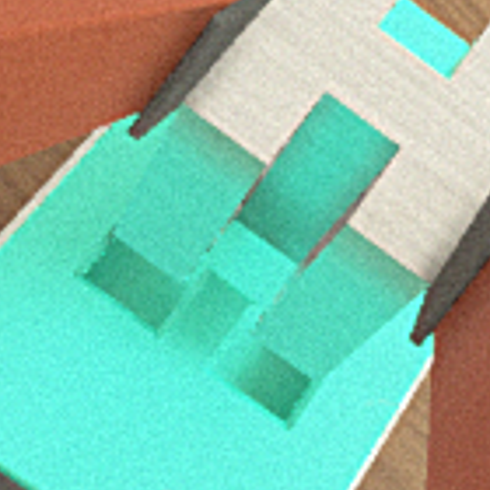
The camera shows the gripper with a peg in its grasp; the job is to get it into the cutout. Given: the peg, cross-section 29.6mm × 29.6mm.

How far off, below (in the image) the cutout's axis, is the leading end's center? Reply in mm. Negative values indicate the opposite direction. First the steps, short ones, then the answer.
Leading end at (288, 212), cutout at (259, 250)
Gap along the axis ≈ 13.2 mm
Pushed straight in, it lands at (261, 245)
Its miss has a component of 4.4 px toward the top of the picture
Scale that way ≈ 7.49 px/mm
Offset = 4.4 / 7.49 = 0.6 mm
Answer: -0.6

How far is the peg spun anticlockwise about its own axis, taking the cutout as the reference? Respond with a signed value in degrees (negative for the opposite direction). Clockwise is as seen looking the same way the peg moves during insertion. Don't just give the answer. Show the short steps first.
Across its leading end, its midline runs from (190, 140) to (384, 283)
Matched to the cutout, that would run from (190, 140) to (384, 283)
So it's rolled about 0°
Answer: 0

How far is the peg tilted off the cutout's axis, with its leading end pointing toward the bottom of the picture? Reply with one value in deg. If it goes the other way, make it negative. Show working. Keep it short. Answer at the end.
Leading end at (288, 212)
30 mm back along its center line: (362, 118)
If it were straight, that would be at (363, 119)
The difference has a component of 0.3 px toward the top of the picture
At about 8.57 px/mm, that's 0.3 / 8.57 = 0.0 mm
Its tail end leans asin(0.0 / 30) = 0° that way
Answer: 0
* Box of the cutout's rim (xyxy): [84, 109, 415, 405]
